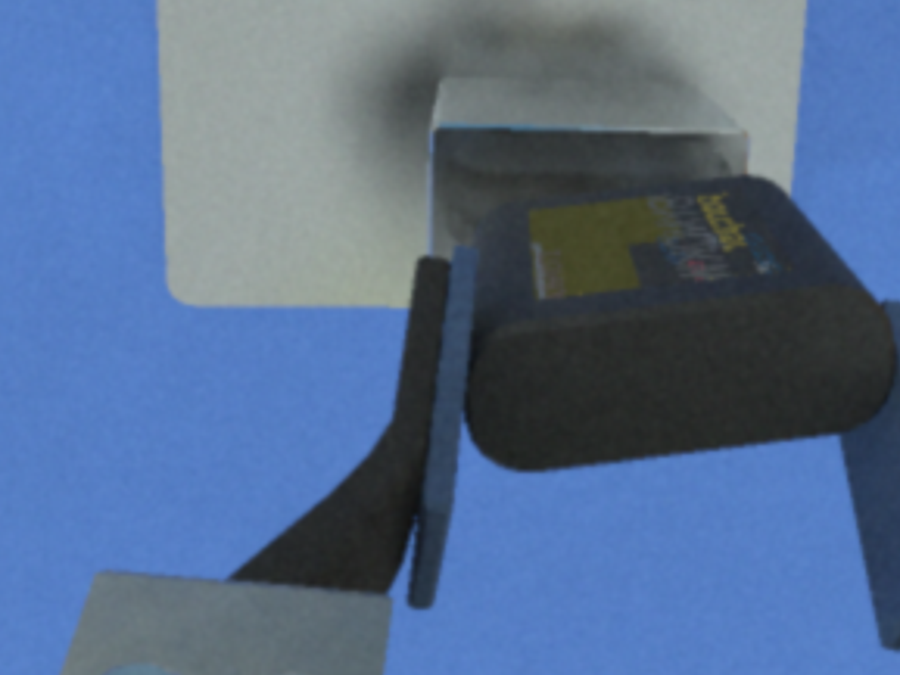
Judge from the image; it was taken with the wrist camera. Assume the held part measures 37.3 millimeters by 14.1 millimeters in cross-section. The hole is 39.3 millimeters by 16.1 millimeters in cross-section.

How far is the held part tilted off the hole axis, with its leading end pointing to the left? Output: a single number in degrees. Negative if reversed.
-1
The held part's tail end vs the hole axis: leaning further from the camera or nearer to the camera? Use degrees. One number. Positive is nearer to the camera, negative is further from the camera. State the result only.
-1
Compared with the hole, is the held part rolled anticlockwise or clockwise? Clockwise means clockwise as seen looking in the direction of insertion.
anticlockwise
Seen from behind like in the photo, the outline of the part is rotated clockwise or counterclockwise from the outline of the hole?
counterclockwise
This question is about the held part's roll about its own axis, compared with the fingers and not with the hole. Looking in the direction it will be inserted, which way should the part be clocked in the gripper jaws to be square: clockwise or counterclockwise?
Clockwise
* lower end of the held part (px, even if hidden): (634, 244)
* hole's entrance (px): (589, 197)
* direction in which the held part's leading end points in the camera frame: [-0.07, -0.22, 0.97]
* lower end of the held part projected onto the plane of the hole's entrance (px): (614, 194)
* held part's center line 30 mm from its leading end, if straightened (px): (677, 350)
